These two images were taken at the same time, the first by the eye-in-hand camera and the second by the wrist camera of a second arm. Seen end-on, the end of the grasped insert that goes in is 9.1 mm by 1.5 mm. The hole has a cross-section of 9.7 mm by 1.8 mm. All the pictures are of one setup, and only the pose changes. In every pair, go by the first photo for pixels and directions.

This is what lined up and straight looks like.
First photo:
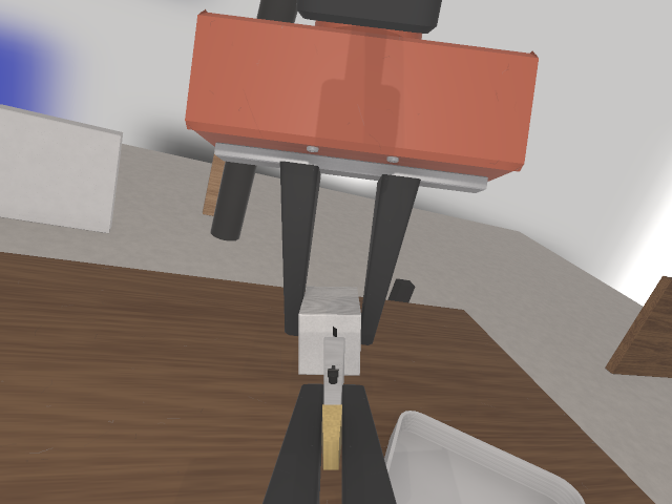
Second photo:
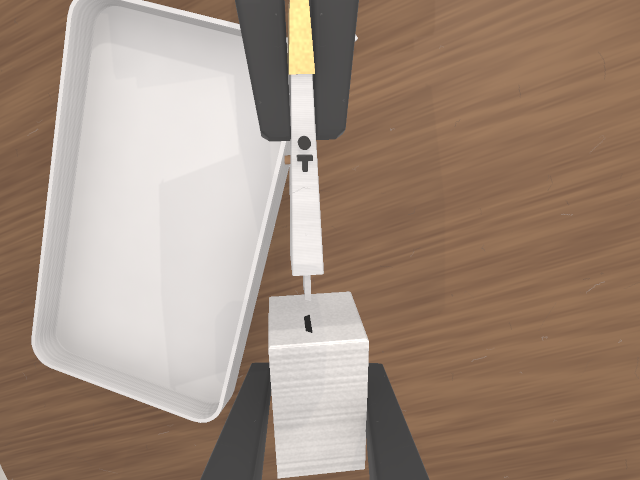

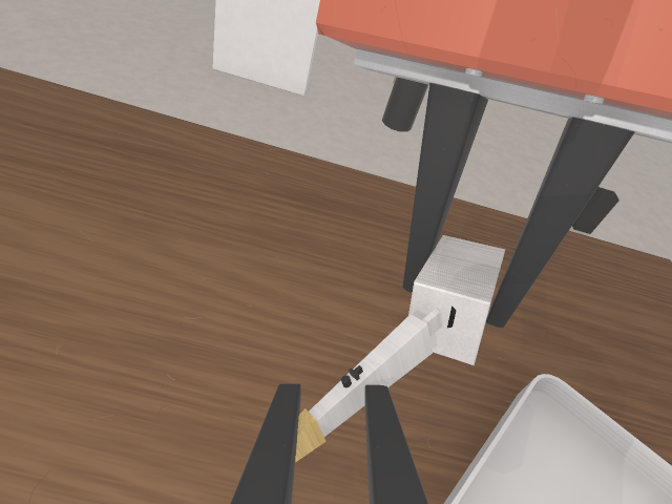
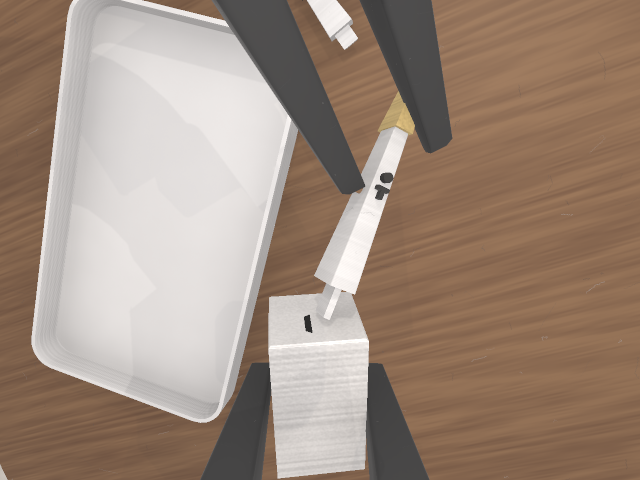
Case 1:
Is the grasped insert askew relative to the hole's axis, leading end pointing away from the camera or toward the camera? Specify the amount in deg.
Toward, 24°
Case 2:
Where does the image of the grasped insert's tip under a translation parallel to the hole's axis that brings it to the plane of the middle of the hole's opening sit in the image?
[440, 315]

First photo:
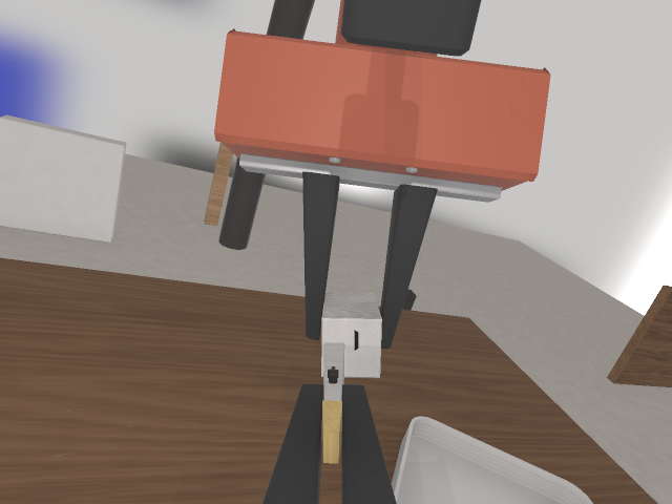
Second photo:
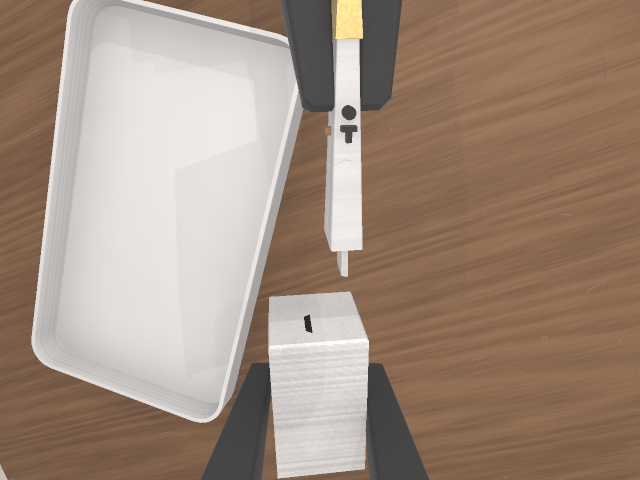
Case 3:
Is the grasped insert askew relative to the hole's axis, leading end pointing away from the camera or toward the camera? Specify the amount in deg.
Away, 3°
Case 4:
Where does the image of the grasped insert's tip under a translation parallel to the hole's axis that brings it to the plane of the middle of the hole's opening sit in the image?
[334, 339]

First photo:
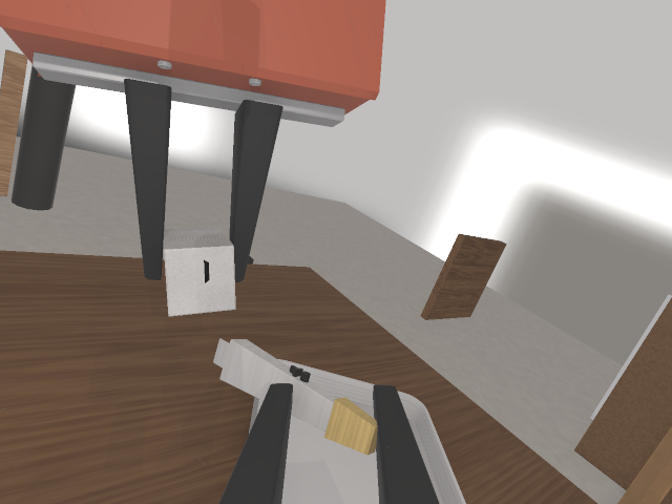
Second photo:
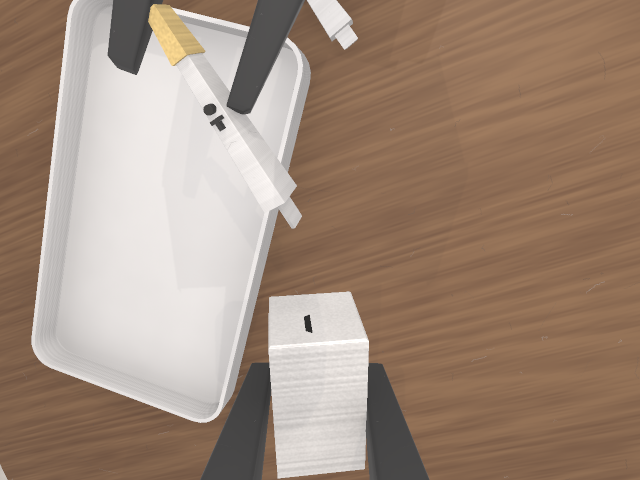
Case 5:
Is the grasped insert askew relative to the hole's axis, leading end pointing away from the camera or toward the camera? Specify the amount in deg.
Toward, 11°
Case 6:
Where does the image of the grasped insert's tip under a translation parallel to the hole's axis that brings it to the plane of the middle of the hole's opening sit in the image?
[211, 328]
